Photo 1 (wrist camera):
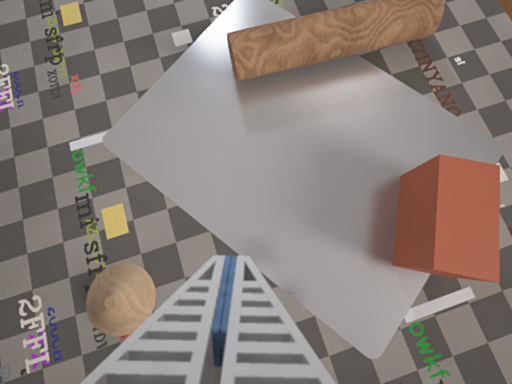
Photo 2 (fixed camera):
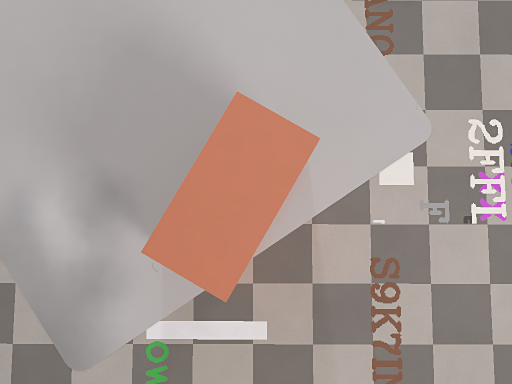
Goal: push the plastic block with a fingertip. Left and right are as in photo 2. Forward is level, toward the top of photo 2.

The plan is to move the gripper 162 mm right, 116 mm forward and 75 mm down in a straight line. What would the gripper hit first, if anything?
Nothing
